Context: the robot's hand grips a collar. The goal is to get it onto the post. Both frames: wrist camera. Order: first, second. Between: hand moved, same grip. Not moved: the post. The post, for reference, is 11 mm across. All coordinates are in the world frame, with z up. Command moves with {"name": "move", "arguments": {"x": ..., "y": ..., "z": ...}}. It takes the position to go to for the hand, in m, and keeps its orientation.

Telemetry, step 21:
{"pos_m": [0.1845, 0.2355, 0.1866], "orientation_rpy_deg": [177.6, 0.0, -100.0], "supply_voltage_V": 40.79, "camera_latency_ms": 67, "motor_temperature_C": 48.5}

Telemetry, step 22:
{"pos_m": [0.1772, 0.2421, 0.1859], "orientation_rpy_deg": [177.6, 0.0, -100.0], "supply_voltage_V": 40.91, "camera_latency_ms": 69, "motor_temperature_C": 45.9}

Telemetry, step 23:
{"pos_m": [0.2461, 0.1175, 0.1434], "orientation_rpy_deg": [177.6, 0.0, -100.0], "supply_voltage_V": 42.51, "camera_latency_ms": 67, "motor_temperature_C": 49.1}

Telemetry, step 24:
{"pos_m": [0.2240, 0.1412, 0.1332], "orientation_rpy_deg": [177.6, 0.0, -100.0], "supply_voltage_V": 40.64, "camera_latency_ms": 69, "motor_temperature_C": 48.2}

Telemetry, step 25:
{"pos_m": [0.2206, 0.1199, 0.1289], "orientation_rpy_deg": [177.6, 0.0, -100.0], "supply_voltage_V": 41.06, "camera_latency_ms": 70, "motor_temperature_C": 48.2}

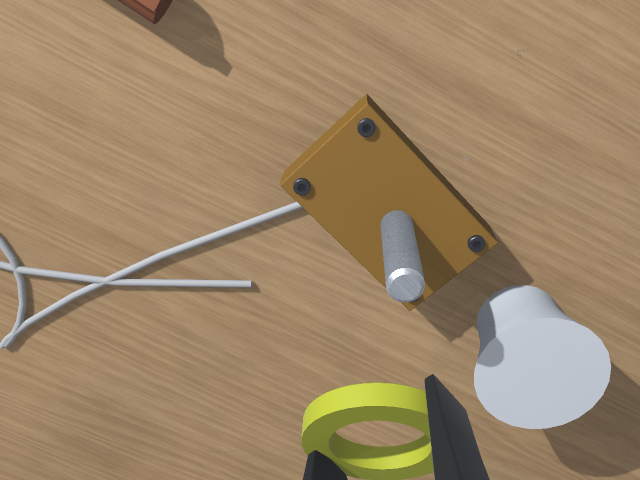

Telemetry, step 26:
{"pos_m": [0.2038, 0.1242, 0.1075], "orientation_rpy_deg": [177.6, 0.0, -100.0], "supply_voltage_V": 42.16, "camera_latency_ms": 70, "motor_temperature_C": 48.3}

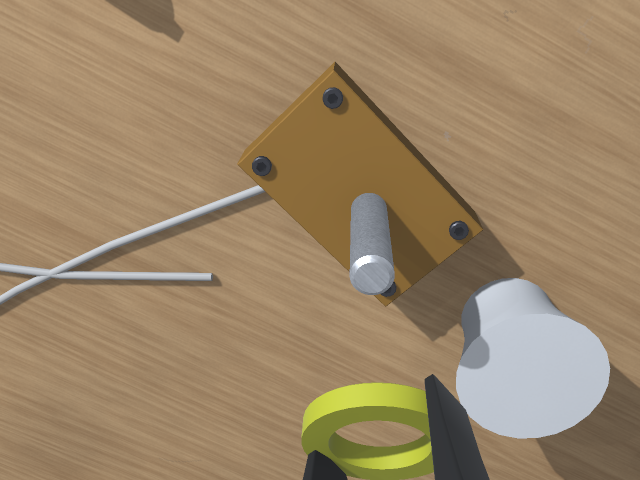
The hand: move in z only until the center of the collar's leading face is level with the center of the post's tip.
{"name": "move", "arguments": {"x": 0.2038, "y": 0.1242, "z": 0.0652}}
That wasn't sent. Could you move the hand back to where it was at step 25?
{"name": "move", "arguments": {"x": 0.2206, "y": 0.1199, "z": 0.1289}}
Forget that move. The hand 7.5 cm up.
{"name": "move", "arguments": {"x": 0.2038, "y": 0.1242, "z": 0.1825}}
